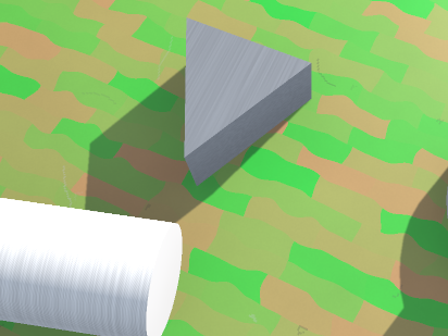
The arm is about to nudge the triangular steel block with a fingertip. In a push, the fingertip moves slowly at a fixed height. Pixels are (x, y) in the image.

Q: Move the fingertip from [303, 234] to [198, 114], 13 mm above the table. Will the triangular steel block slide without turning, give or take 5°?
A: No.
